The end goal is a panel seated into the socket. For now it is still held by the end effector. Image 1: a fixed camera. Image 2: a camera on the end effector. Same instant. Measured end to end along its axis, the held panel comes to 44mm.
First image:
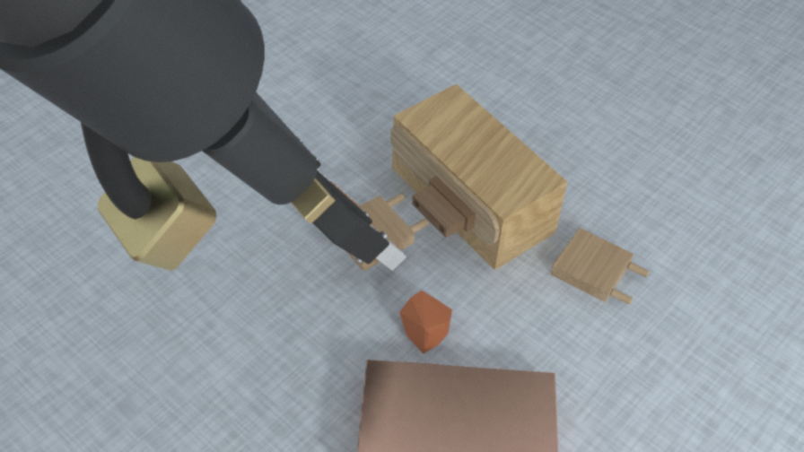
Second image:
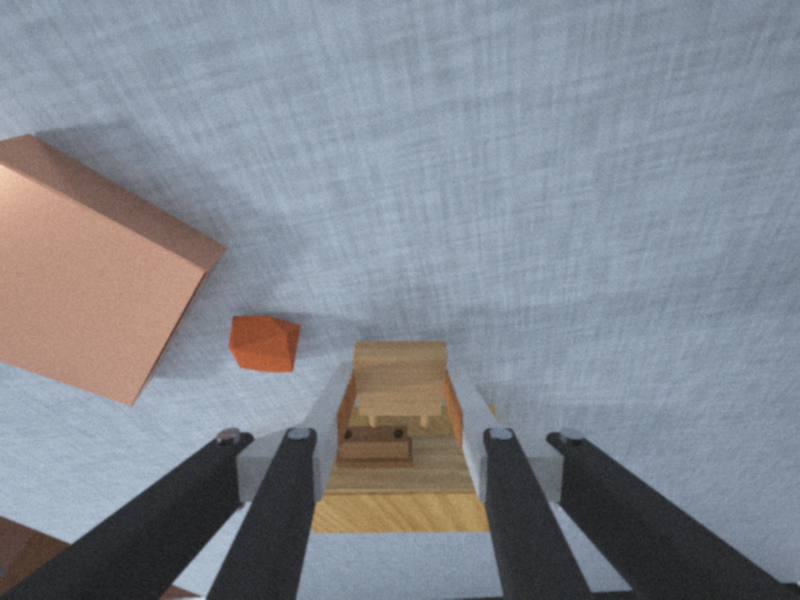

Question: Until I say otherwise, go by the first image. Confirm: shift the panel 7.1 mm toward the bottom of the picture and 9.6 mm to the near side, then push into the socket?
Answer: Yes. It's already straight, so go ahead.
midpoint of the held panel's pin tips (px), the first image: [414, 208]
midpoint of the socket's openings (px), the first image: [428, 216]
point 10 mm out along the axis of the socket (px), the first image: [413, 225]
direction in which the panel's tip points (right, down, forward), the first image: [0.81, -0.45, 0.37]
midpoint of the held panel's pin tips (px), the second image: [399, 423]
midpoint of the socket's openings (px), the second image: [372, 433]
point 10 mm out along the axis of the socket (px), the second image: [370, 420]
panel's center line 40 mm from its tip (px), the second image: [399, 357]
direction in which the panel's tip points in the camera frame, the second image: [0.00, 0.80, 0.60]
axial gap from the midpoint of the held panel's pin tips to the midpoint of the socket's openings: 0.5 mm
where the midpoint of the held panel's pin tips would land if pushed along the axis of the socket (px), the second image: [400, 424]
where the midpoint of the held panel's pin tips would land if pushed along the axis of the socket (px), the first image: [415, 208]
